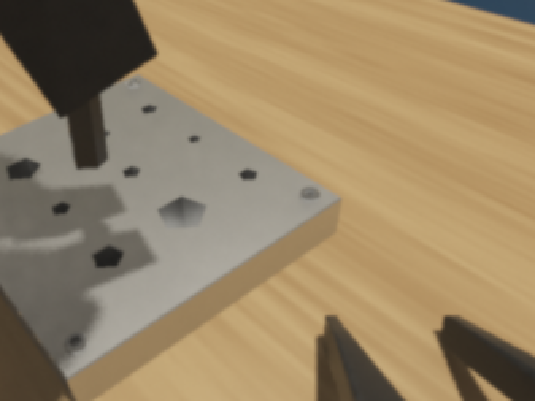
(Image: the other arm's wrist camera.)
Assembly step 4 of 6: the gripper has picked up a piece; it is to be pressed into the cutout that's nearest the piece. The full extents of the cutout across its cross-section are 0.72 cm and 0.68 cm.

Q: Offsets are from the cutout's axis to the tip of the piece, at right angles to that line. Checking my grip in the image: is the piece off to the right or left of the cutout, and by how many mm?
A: Right, 1.4 mm
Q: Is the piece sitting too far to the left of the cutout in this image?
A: No
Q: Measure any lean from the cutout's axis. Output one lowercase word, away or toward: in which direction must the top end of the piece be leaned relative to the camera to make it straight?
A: toward
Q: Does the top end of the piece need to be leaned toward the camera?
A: Yes
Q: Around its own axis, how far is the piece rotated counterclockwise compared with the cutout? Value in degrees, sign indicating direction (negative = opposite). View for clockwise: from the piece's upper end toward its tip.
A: -2
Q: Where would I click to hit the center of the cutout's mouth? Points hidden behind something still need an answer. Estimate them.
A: (107, 256)
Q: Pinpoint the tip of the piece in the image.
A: (90, 162)
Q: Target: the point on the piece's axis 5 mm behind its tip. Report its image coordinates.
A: (86, 137)
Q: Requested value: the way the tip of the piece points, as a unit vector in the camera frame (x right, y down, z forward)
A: [0.04, 0.80, 0.59]
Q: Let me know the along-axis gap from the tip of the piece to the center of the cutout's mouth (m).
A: 0.0265
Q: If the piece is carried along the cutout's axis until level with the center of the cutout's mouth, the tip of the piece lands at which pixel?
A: (114, 257)
